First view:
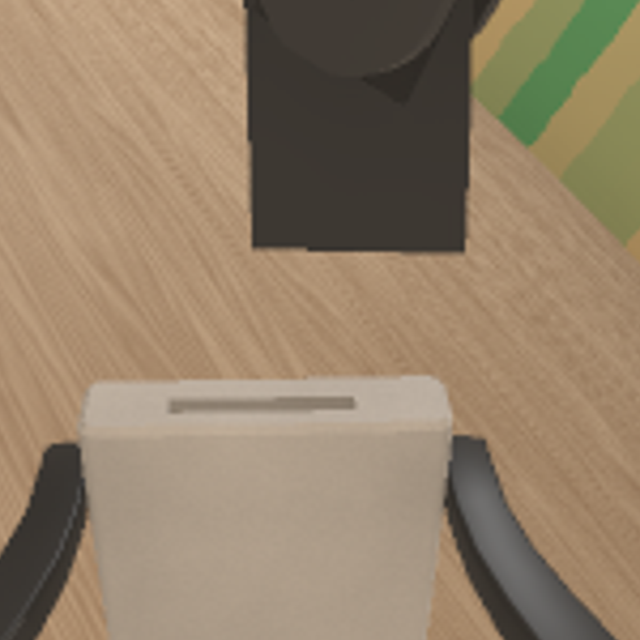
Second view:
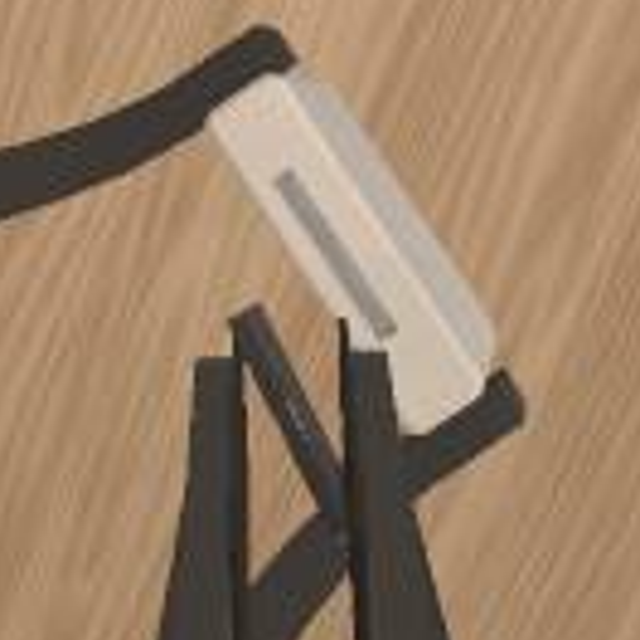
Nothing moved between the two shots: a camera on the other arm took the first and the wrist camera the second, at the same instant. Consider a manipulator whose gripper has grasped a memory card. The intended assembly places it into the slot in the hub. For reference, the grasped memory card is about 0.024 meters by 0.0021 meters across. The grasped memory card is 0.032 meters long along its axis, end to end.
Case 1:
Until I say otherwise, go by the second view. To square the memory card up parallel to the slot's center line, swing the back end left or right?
Left
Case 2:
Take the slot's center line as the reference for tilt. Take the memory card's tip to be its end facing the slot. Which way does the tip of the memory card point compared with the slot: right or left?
Left
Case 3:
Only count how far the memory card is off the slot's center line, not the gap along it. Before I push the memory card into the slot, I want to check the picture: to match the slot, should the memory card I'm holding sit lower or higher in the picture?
higher
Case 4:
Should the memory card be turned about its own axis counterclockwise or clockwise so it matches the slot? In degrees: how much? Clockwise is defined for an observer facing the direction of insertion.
Counterclockwise, 7 degrees
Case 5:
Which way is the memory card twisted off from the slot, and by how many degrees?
Clockwise, 7°
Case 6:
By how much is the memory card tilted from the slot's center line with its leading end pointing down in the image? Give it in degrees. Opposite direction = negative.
+4
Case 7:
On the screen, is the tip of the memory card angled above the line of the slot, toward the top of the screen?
No
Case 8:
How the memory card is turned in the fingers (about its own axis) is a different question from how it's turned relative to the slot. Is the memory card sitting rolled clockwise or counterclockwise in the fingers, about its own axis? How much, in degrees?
Counterclockwise, 24 degrees
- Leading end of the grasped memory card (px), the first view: [358, 249]
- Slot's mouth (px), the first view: [261, 404]
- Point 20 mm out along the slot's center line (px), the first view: [259, 272]
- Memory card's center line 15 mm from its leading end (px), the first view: [359, 118]
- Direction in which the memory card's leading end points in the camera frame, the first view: [0.04, 0.92, 0.38]
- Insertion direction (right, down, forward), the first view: [0.04, 0.86, 0.50]
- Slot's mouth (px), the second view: [335, 254]
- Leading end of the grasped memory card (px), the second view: [298, 400]
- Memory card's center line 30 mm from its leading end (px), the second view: [289, 424]
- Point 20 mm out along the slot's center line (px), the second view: [315, 268]
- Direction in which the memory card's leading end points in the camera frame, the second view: [-0.02, 0.11, 0.99]
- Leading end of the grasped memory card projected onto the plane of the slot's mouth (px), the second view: [327, 366]
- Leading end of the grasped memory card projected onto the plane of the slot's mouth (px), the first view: [351, 444]
